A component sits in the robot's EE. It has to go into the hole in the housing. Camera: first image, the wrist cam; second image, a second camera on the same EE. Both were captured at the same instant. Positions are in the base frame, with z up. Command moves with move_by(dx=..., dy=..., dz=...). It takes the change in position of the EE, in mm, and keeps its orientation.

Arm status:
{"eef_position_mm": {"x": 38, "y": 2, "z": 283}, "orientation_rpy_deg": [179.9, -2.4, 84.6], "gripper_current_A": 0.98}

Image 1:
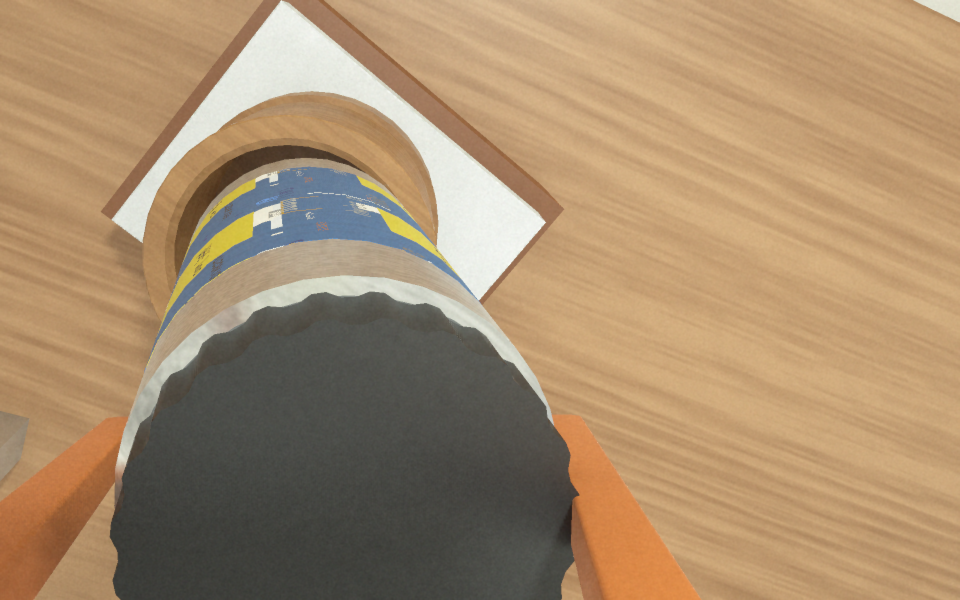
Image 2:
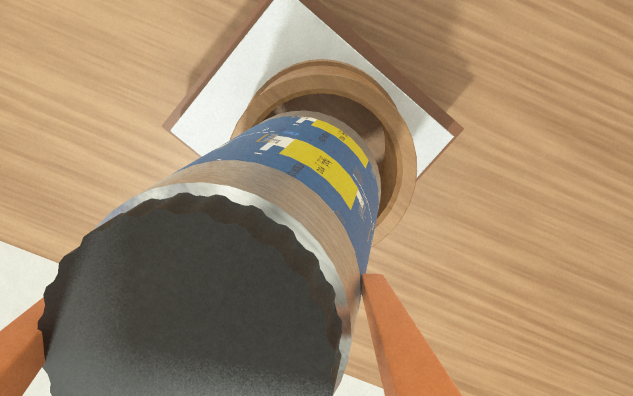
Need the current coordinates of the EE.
{"x": 38, "y": 2, "z": 283}
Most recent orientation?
[179.9, -2.4, 84.6]
